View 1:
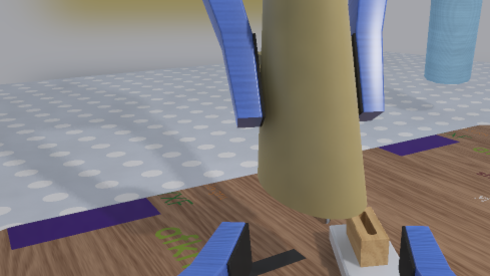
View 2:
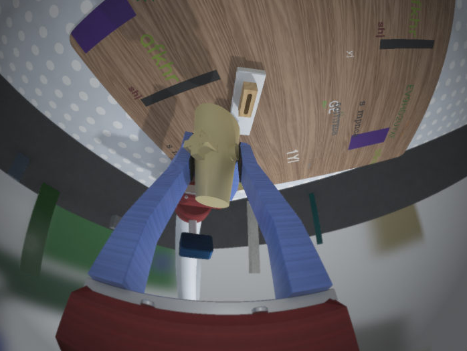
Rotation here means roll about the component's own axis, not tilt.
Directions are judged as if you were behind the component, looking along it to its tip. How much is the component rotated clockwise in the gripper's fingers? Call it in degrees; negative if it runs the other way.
-24
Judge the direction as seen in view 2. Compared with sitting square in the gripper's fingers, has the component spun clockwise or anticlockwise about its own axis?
anticlockwise
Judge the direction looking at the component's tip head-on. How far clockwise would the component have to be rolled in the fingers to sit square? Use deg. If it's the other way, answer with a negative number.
-24
